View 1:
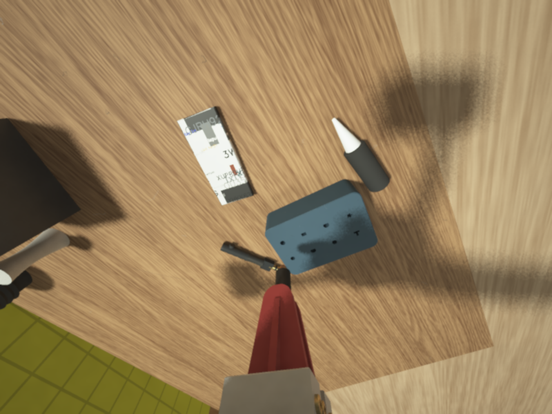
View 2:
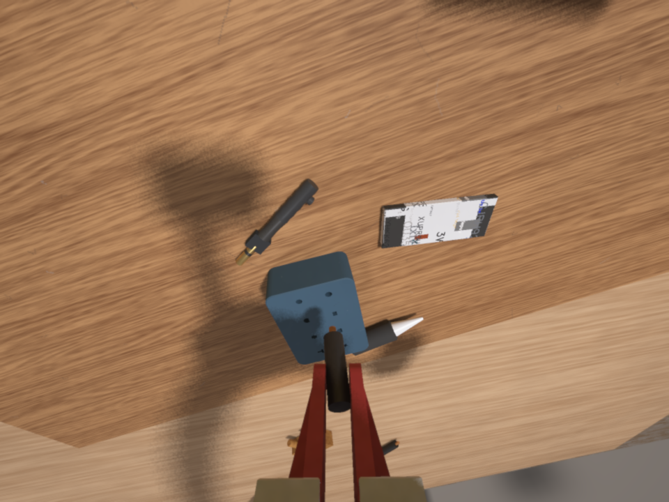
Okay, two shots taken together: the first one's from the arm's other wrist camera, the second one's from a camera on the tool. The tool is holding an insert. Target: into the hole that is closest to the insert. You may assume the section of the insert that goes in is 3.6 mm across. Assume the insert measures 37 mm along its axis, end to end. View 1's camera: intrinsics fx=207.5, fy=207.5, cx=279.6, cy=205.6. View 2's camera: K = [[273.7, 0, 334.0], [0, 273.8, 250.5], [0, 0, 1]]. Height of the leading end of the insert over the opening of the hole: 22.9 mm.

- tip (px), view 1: (282, 266)
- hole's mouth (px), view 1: (282, 243)
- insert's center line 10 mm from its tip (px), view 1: (283, 279)
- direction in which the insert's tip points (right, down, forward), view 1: [0.00, -0.52, 0.85]
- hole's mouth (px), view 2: (328, 294)
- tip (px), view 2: (332, 328)
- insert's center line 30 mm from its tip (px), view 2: (338, 389)
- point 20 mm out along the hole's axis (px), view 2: (333, 323)
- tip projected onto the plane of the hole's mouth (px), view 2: (326, 294)
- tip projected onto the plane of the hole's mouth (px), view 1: (282, 244)

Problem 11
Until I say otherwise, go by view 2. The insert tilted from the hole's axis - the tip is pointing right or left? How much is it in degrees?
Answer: right, 3 deg

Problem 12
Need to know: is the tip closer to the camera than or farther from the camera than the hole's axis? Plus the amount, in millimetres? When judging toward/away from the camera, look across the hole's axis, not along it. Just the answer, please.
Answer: closer, 0.4 mm
